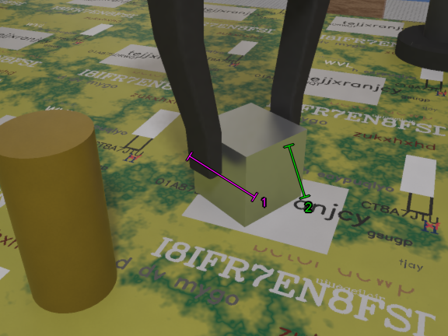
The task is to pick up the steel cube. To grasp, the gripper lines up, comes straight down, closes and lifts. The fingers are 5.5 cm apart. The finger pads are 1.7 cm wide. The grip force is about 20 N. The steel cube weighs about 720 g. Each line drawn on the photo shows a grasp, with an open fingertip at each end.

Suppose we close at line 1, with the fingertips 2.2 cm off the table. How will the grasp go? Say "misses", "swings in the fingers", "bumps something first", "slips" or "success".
success
